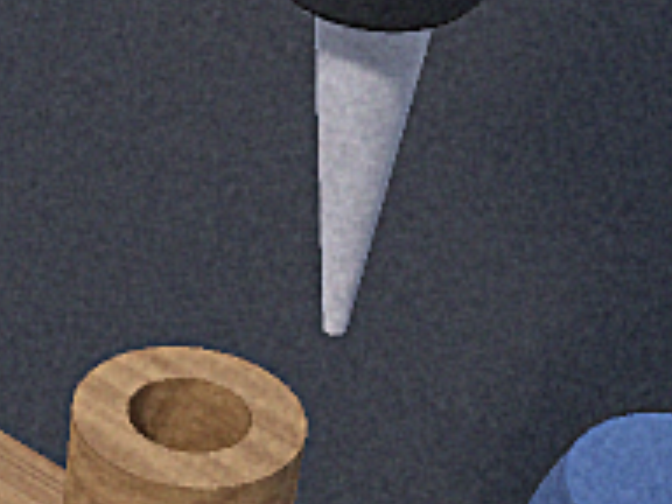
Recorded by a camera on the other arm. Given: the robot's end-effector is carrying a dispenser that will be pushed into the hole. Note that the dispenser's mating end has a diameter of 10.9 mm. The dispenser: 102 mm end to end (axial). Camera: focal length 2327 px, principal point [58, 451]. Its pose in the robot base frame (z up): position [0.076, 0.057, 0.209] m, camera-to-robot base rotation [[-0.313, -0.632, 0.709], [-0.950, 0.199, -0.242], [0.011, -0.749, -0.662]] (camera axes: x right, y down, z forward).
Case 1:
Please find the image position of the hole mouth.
[189, 414]
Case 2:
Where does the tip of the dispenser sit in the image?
[334, 327]
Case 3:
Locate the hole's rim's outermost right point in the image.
[252, 423]
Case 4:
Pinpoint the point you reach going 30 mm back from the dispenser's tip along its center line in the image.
[370, 44]
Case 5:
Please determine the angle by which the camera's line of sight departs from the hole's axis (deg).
54°
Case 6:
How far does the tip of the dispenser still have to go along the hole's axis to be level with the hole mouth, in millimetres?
7.7 mm
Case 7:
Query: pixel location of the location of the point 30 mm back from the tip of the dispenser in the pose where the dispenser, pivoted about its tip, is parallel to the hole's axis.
[384, 43]
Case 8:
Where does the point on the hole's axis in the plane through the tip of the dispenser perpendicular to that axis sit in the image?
[198, 348]
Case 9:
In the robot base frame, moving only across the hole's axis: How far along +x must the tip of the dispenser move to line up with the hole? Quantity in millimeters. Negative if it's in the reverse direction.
-0.3
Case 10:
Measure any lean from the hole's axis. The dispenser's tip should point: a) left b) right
a
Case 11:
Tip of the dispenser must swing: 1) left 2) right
1
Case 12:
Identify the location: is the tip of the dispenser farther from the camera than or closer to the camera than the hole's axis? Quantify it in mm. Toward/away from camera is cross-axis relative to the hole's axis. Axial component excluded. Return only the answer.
Farther, 6.7 mm
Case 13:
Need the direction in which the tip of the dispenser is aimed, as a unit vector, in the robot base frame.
[-0.05, 0.04, -1.00]
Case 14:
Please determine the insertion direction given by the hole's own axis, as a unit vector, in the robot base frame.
[-0.05, 0.08, -1.00]
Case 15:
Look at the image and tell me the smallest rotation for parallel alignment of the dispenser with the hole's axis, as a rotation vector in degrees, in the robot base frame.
[2, 0, 0]
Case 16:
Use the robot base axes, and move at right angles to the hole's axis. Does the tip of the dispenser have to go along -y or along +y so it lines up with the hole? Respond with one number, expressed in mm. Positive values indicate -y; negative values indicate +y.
-14.0
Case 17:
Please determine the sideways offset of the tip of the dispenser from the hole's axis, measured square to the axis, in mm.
14.0 mm
